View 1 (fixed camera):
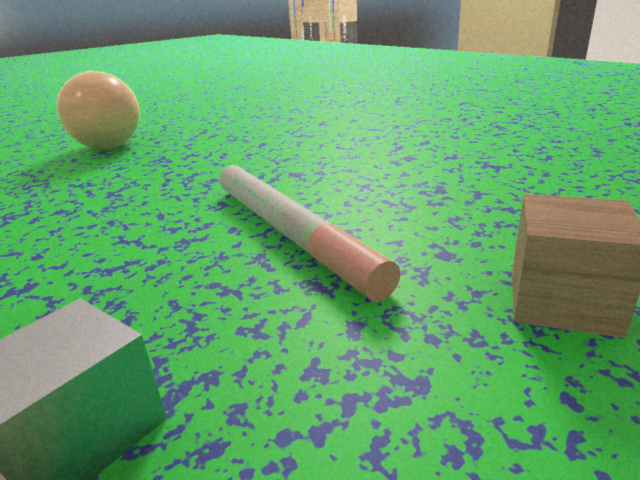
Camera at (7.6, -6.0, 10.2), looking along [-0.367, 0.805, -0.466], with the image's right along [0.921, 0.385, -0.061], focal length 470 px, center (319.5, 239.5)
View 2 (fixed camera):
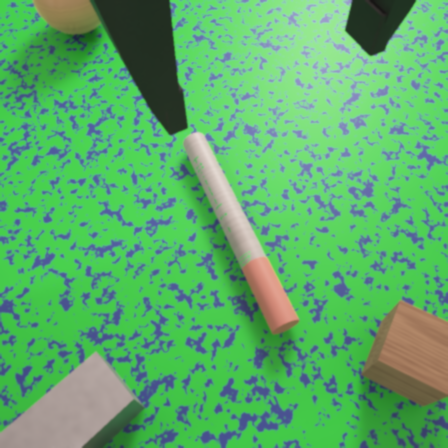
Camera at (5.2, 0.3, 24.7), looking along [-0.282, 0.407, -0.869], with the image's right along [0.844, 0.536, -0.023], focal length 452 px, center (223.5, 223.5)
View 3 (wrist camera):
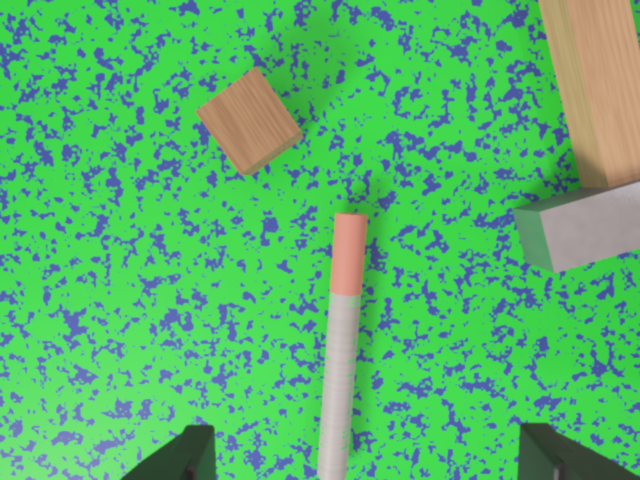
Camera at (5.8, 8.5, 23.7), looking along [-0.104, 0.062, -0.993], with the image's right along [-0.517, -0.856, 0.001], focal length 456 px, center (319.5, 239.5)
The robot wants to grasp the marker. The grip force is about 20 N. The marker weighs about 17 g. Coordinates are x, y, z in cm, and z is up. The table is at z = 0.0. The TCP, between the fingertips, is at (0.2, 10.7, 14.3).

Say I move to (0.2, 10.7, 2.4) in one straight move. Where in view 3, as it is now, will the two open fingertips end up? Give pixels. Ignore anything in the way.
(272, 309) and (410, 308)

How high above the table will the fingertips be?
2.4 cm

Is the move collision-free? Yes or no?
Yes

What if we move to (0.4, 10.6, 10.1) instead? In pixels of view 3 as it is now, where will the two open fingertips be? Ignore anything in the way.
(246, 369) and (459, 368)

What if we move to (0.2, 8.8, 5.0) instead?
(304, 303) and (462, 302)

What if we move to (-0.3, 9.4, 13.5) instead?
(281, 424) and (560, 423)

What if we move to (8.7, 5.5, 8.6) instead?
(250, 54) and (458, 53)

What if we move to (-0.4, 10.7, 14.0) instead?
(233, 470) and (525, 469)
